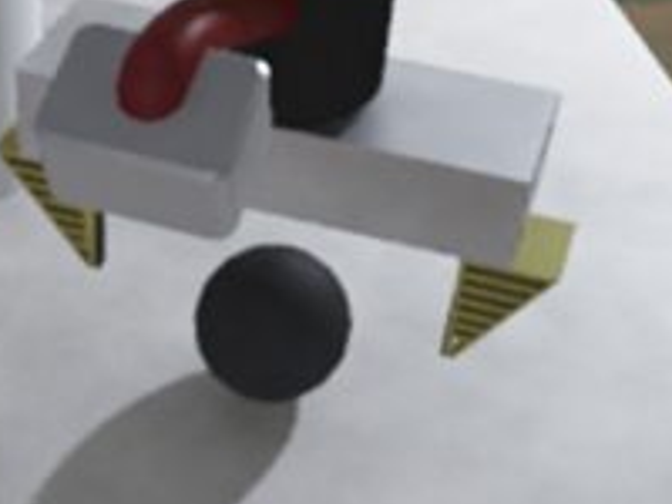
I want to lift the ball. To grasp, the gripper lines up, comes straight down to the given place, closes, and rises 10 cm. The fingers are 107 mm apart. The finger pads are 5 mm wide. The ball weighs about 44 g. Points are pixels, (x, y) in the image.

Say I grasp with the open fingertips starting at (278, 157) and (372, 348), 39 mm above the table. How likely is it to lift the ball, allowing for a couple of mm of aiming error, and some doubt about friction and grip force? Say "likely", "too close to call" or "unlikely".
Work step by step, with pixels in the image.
Way in: clear.
The fingers overlap it by 4 mm from their tips.
They only catch its edge, so the first finger pushes it aside.
Answer: unlikely
